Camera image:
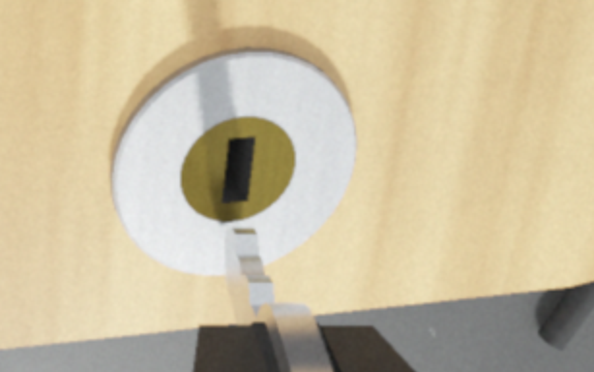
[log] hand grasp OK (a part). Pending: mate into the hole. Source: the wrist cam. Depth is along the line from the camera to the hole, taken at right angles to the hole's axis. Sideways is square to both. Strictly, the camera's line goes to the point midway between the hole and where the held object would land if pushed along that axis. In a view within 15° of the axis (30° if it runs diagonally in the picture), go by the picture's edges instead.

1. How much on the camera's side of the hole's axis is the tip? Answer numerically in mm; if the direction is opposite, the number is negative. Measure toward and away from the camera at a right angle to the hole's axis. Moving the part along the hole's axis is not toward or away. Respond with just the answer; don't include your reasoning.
-7.0
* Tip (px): (235, 238)
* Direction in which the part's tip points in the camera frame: [-0.04, -0.42, 0.91]
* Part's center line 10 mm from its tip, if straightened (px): (267, 291)
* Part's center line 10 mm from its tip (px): (251, 292)

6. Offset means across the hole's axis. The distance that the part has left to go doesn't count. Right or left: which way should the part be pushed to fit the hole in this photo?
It should be pushed to the right.

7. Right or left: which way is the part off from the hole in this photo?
It's off to the left.
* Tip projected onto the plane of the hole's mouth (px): (231, 231)
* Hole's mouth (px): (238, 170)

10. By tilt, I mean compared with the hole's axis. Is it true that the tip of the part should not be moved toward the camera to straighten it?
No

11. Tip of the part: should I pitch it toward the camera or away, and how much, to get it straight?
Toward, 5°

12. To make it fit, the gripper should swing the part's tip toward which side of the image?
Left
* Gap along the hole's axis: 1.3 mm
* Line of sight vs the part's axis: 35°
